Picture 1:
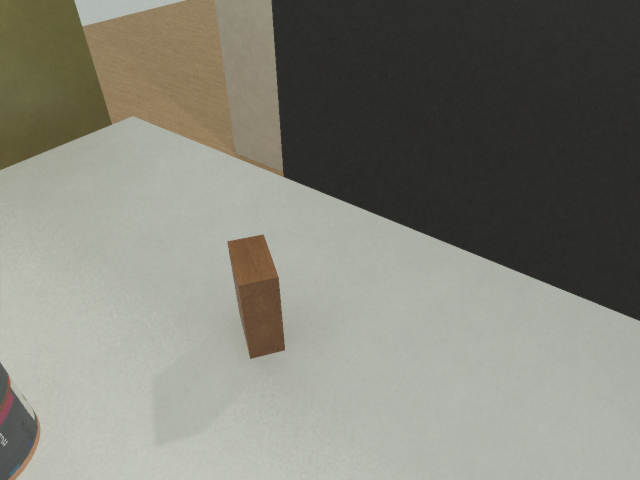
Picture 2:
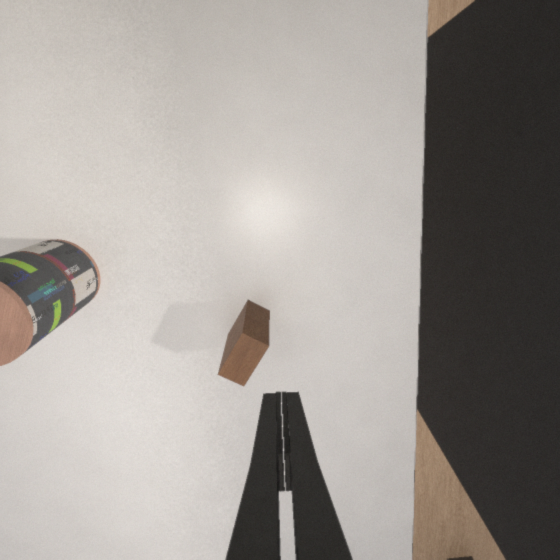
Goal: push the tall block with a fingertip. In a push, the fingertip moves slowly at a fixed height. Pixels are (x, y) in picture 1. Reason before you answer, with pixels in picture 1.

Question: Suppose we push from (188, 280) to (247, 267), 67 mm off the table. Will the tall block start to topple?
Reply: Center of mass: (256, 297)
The push is 67 mm up, and the edge of the base is 13 mm past the center of mass.
Tipping takes table friction over about 0.2, and most tables have more.
Answer: Yes
